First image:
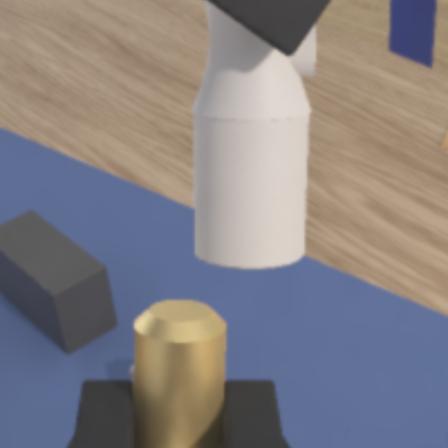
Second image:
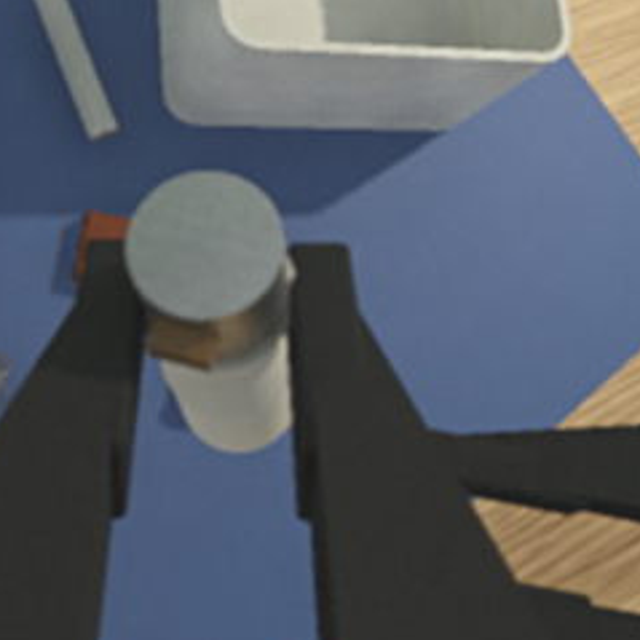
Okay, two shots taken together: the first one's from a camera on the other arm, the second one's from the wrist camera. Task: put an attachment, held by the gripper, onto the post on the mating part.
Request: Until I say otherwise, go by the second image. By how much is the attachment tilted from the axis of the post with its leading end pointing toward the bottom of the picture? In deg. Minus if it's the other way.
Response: -1
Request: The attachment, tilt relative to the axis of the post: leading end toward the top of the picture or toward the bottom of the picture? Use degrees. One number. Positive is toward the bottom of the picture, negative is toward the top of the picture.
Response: -1
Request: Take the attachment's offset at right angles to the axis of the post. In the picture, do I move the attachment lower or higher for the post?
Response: Move it lower in the picture.
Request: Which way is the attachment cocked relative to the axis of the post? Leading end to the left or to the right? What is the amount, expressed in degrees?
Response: right, 1°
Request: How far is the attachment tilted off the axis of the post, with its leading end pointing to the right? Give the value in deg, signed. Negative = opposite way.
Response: 1
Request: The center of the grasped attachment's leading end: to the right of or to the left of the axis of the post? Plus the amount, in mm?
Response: left, 22 mm
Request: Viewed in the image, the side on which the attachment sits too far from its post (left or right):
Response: Left
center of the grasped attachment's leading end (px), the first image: (248, 253)
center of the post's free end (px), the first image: (180, 310)
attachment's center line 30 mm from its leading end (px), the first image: (252, 47)
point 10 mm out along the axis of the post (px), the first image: (182, 234)
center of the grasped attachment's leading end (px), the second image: (240, 392)
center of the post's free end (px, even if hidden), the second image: (401, 496)
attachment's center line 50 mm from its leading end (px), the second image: (209, 263)
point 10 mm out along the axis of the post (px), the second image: (408, 480)
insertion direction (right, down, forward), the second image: [0.02, 0.49, 0.87]
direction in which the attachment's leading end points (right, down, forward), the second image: [0.04, 0.47, 0.88]
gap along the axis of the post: 0 mm
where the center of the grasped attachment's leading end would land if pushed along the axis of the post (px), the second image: (240, 393)
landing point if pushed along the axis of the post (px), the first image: (248, 256)
